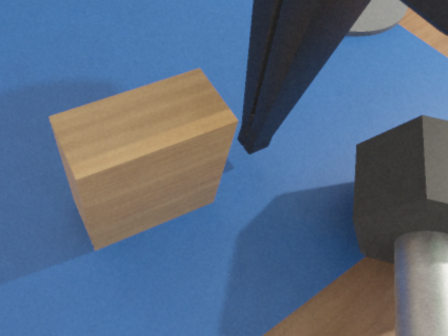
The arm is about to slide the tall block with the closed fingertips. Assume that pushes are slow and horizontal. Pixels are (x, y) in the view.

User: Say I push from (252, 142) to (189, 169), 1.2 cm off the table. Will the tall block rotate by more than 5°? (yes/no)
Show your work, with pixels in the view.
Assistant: In the view, it goes mostly left.
The center of mass is at (143, 166). Projected to the push's height, it's at (143, 189).
The push's line passes through the center of mass.
Pushing left, through the center of mass, slides it with almost no turn.
Answer: no
